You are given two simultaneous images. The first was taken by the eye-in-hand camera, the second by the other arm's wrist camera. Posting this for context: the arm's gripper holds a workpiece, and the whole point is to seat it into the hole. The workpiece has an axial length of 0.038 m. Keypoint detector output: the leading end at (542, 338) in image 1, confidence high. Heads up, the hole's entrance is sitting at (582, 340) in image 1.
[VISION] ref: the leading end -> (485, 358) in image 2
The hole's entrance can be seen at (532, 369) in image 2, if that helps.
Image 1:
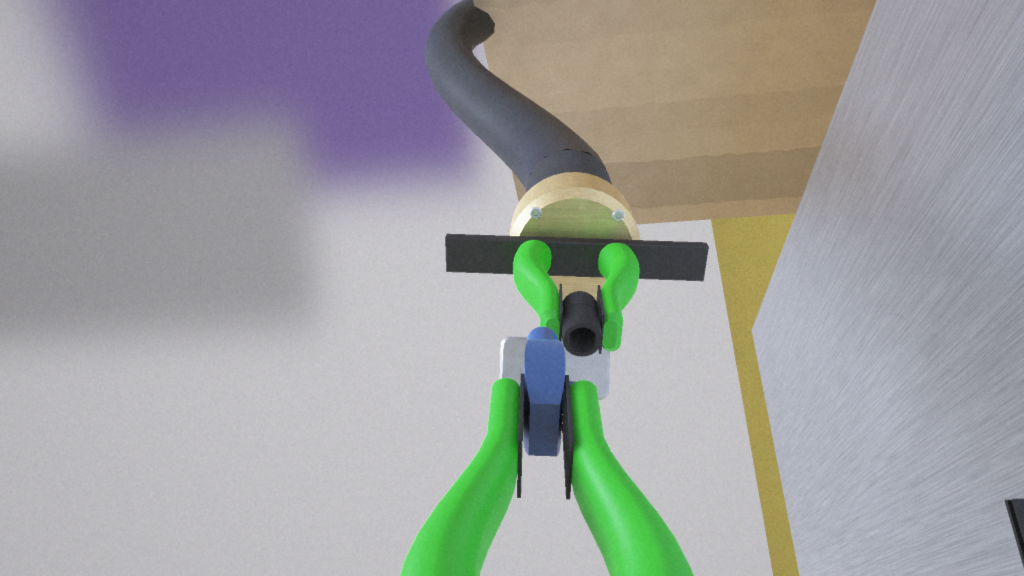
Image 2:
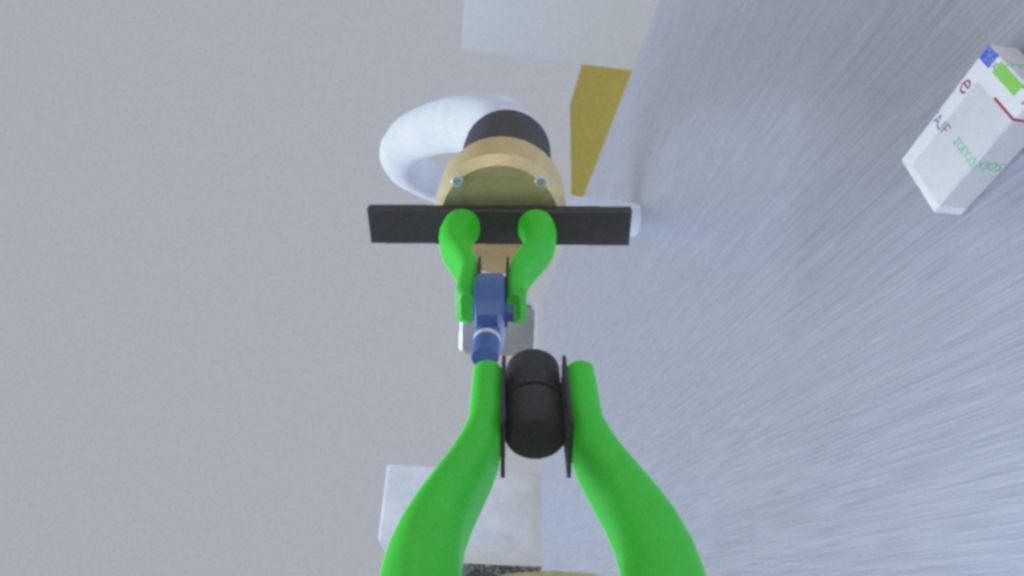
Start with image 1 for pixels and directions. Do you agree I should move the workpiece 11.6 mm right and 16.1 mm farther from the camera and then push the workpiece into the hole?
Yes. It's already straight, so go ahead.
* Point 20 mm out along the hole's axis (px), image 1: (585, 375)
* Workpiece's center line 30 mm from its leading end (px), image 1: (543, 408)
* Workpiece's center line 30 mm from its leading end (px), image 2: (490, 303)
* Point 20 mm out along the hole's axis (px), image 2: (530, 325)
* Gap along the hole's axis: 26.5 mm
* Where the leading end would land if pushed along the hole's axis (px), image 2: (480, 419)
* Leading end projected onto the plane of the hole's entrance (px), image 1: (543, 295)
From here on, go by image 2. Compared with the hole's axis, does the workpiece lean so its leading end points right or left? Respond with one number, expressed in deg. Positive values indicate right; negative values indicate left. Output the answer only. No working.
-1
